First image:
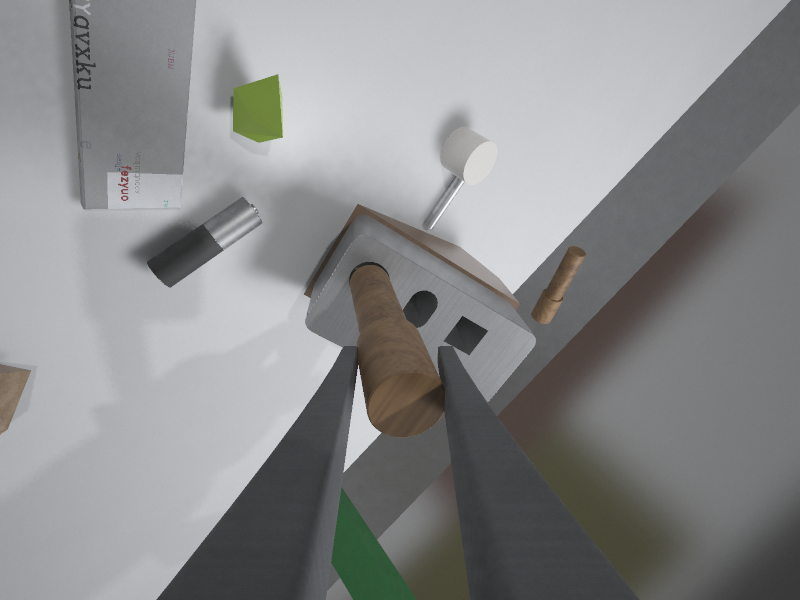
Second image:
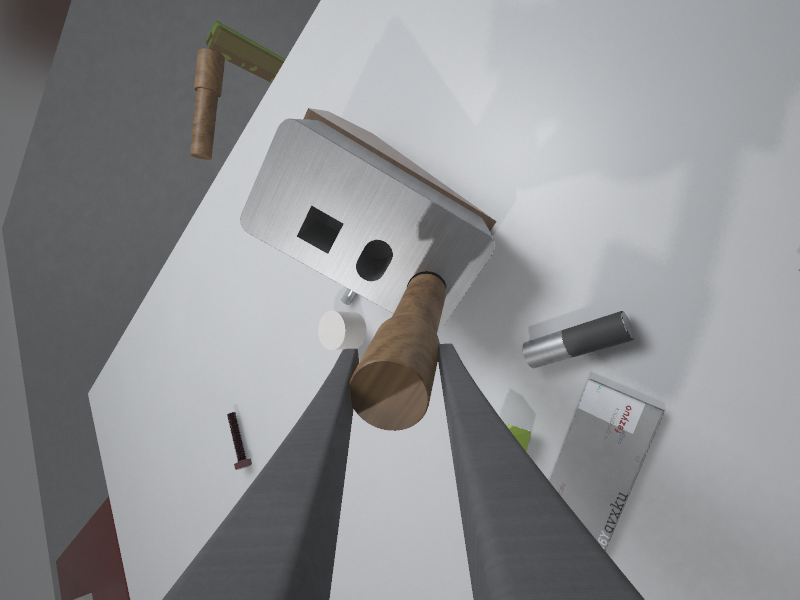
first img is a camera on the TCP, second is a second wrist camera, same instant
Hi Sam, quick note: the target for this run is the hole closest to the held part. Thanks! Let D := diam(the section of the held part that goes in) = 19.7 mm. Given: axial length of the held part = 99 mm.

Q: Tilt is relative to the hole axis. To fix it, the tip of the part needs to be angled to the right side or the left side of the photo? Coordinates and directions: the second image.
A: It needs to be angled to the left side.

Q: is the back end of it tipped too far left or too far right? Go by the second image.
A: left
